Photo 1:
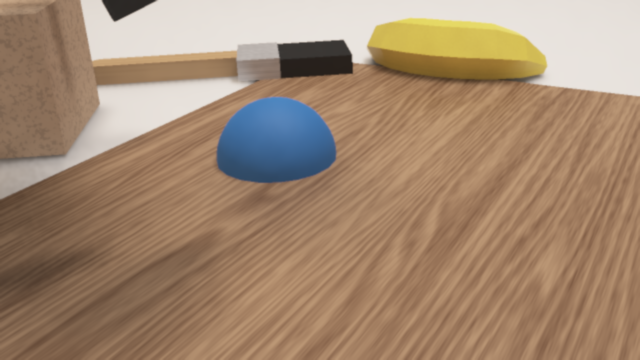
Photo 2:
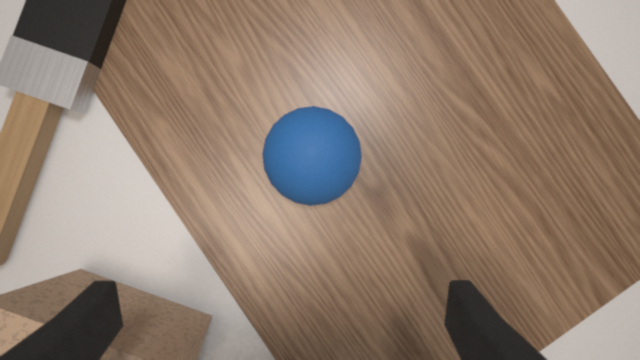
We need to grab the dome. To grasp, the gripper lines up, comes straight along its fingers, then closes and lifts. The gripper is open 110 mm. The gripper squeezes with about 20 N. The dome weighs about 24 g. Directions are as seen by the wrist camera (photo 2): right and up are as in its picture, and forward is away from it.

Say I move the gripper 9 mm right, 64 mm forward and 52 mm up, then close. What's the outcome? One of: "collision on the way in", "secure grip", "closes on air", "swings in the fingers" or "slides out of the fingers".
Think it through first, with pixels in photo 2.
Open fingertips: [203, 159] and [424, 159]
Their height above the table: 19 mm
Way in: clear.
The fingers overlap it by 8 mm from their tips.
They meet a corner or a slope.
That's too steep for friction to hold.
Answer: slides out of the fingers

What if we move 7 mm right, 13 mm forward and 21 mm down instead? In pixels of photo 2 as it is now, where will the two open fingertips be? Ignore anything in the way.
[156, 351] and [453, 350]

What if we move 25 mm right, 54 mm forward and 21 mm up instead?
[229, 225] and [462, 225]

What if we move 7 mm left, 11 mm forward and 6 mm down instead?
[115, 312] and [419, 312]

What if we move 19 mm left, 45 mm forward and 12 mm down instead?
[128, 299] and [373, 299]

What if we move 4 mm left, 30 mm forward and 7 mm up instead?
[146, 265] and [414, 265]

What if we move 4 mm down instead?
[119, 315] and [446, 314]

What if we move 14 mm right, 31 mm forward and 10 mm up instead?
[191, 257] and [456, 257]
